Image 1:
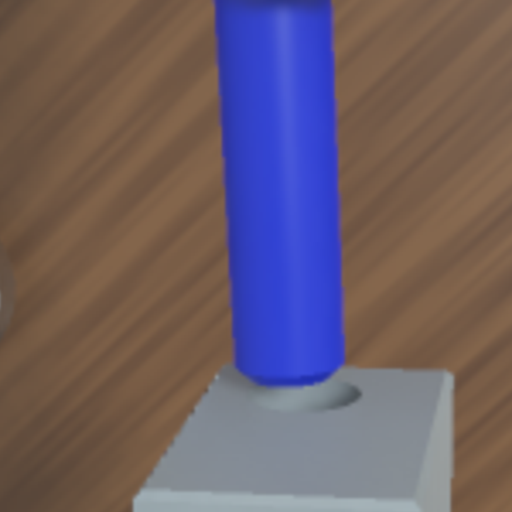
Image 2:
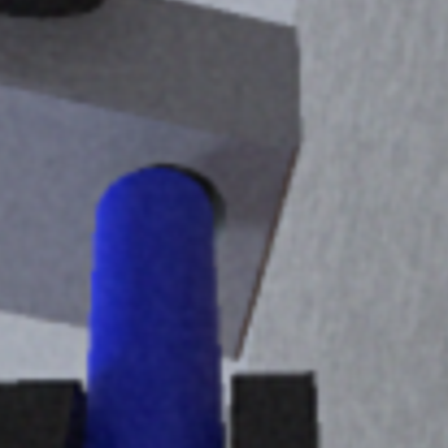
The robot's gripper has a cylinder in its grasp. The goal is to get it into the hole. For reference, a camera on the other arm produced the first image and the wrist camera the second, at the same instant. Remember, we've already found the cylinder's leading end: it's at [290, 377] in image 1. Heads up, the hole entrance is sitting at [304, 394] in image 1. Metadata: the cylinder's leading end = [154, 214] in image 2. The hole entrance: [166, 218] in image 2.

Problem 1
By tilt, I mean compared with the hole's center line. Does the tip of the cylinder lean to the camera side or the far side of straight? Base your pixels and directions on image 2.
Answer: It leans to the far side, by 2°.
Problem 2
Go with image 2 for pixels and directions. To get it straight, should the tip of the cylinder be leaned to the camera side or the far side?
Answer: Lean it 2° to the camera side.
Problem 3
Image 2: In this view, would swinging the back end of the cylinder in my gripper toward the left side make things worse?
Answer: No
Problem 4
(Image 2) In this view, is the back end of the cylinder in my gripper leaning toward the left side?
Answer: No
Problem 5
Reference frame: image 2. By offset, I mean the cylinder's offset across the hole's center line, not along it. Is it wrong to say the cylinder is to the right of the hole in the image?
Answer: Yes
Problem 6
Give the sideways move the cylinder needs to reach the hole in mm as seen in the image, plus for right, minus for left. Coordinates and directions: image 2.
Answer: +0.8 mm
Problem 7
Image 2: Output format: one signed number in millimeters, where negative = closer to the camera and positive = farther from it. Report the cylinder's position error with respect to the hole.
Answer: -1.0
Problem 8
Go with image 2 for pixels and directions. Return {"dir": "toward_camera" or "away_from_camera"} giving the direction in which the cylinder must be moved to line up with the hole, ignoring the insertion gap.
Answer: {"dir": "away_from_camera"}
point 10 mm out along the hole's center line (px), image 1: [302, 265]
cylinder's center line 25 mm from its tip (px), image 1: [274, 36]
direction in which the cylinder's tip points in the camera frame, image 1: [0.02, 0.95, 0.31]
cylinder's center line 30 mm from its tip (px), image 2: [154, 431]
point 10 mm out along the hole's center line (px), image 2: [160, 284]
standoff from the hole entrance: 1.6 mm
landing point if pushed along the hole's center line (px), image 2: [155, 204]
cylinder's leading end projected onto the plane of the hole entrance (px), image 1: [290, 397]
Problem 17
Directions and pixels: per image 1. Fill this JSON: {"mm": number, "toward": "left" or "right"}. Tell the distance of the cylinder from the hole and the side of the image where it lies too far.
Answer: {"mm": 1.0, "toward": "left"}
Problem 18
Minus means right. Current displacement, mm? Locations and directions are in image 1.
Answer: 1.0 mm
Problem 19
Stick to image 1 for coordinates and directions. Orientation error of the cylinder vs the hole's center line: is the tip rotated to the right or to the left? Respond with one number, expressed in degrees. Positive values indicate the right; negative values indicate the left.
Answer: 2
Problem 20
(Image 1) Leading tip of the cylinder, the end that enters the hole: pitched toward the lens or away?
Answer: Toward the lens
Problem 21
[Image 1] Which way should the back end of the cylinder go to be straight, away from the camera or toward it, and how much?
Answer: Toward the camera, 3 degrees.
